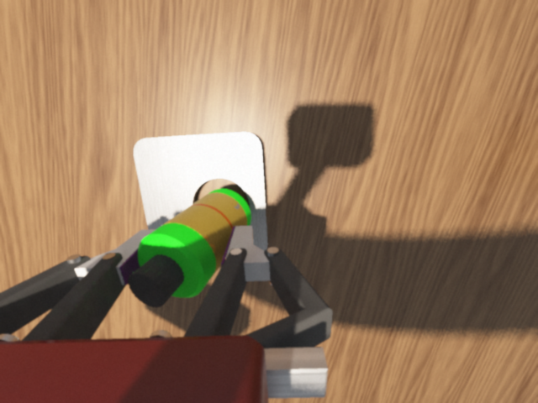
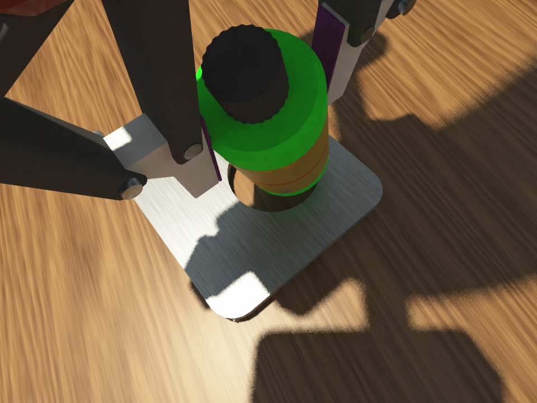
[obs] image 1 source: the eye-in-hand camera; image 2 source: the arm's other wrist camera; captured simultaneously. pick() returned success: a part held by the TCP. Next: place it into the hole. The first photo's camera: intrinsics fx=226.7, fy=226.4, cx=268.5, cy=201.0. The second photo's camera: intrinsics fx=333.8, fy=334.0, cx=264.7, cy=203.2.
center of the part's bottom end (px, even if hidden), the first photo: [228, 212]
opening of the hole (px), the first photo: [221, 206]
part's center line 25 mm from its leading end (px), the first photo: [208, 231]
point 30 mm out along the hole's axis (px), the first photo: [209, 220]
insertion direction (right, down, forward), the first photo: [0.01, -0.24, 0.97]
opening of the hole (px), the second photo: [273, 169]
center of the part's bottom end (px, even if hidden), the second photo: [286, 155]
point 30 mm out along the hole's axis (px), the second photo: [268, 124]
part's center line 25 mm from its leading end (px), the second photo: [276, 135]
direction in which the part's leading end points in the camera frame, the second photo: [0.20, 0.13, 0.97]
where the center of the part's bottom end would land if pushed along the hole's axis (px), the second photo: [286, 165]
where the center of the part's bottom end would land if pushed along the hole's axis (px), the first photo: [230, 209]
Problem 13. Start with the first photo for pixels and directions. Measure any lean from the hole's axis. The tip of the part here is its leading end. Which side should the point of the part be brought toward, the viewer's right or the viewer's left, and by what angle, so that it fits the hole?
The viewer's left, 16.2°
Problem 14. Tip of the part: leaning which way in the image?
Right
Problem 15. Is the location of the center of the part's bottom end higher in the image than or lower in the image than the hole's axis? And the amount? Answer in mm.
lower, 1.8 mm
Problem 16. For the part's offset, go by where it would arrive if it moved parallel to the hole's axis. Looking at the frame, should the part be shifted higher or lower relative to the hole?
Higher
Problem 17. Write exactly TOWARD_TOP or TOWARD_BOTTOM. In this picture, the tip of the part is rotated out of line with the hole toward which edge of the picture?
TOWARD_TOP
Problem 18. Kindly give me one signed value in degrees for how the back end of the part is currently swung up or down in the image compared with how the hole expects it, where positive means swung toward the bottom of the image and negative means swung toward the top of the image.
+10.0°
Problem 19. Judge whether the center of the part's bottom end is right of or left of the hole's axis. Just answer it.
right
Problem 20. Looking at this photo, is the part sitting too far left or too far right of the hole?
It's sitting too far right.
